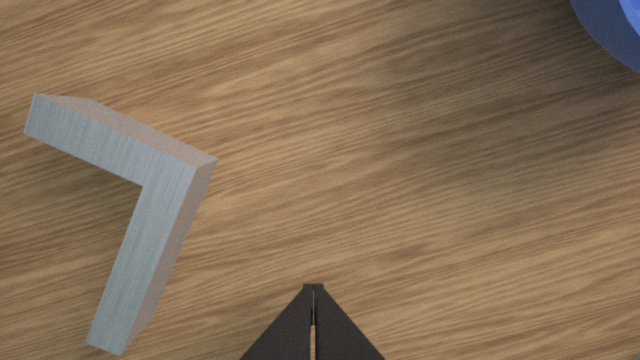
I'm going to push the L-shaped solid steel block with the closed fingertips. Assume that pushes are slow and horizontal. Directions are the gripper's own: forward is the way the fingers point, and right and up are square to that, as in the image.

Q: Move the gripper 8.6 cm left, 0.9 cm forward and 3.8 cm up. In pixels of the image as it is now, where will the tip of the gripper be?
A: (135, 219)

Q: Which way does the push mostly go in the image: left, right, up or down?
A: left

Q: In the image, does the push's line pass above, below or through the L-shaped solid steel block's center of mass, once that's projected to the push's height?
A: Through it

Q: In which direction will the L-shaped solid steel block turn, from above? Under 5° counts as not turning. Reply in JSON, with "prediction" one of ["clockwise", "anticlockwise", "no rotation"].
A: {"prediction": "no rotation"}
